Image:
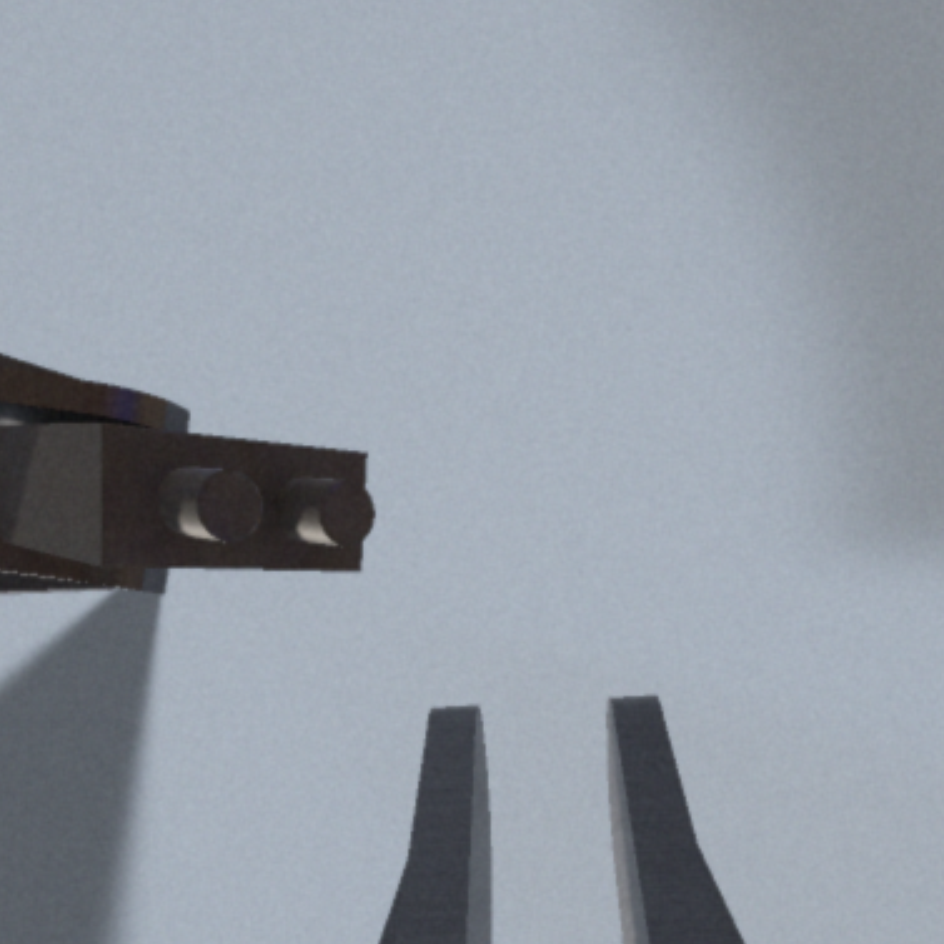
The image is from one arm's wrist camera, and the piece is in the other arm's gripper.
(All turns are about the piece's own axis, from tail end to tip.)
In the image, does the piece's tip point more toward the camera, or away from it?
toward
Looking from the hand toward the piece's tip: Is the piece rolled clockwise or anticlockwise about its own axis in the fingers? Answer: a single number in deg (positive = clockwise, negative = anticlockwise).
+8
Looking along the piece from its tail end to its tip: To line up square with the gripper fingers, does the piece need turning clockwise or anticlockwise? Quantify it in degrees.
8° anticlockwise
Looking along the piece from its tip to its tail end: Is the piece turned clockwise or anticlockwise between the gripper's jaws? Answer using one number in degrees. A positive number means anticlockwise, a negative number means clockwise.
+8
